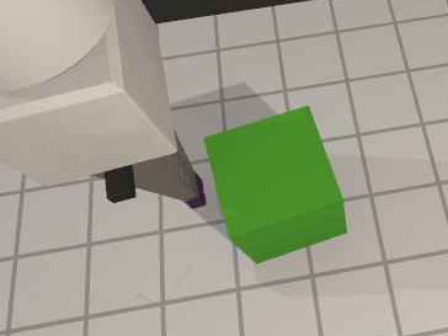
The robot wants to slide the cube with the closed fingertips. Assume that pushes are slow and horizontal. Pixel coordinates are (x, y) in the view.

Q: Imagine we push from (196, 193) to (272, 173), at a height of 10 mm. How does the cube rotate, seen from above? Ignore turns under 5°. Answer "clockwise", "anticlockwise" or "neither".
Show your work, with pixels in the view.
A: In the view, it goes mostly right.
The center of mass is at (281, 189). Projected to the push's height, it's at (286, 201).
The push's line passes above the center of mass.
Pushing right, above the center of mass, turns it clockwise.
Answer: clockwise
